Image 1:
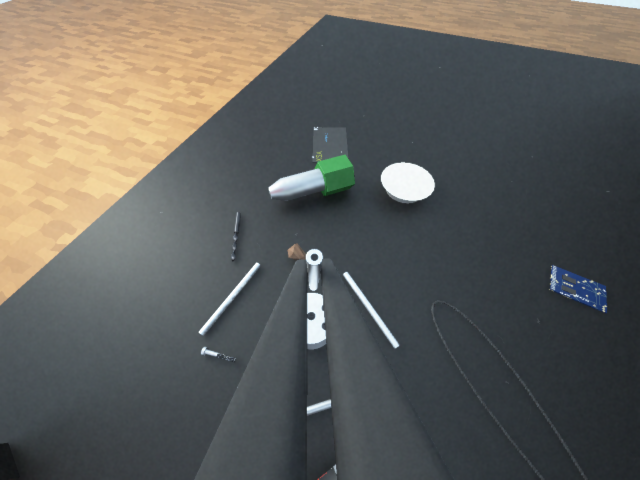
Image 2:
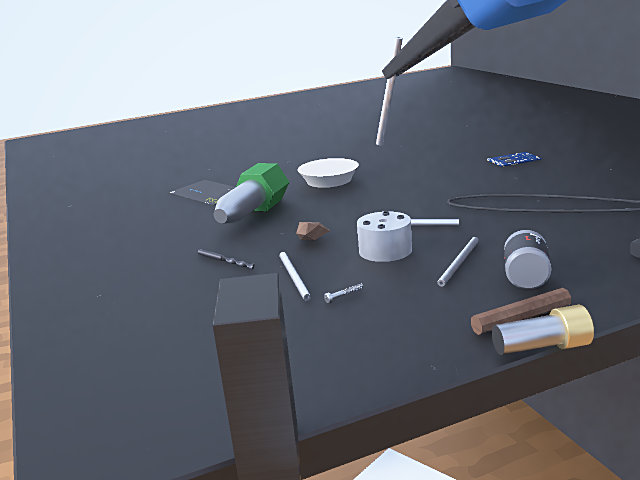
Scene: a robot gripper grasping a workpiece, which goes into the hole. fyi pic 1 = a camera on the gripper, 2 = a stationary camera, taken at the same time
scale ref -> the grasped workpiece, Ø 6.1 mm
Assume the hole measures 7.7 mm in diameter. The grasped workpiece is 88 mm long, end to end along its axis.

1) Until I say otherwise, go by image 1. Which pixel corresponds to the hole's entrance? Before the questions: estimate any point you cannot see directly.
(311,315)
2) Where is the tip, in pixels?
(313,286)
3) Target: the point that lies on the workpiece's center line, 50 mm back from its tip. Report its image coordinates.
(314,274)
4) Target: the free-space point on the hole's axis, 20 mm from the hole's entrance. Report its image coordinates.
(310,309)
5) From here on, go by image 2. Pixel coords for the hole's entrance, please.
(383,220)
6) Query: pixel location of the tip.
(379,143)
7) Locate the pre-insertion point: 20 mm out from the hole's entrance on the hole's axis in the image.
(382,198)
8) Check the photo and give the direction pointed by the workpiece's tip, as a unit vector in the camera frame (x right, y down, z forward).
[-0.12, 0.84, 0.52]
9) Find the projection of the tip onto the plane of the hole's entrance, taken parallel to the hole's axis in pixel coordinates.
(384,218)
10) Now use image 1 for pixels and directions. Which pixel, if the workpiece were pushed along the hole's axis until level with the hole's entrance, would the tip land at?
(314,313)
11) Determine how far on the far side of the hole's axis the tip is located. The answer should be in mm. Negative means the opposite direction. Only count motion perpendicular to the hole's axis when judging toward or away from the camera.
2
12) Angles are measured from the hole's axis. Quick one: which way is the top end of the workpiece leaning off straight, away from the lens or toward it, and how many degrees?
Toward the lens, 16°
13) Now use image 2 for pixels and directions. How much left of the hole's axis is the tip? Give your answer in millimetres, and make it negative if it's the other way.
-1
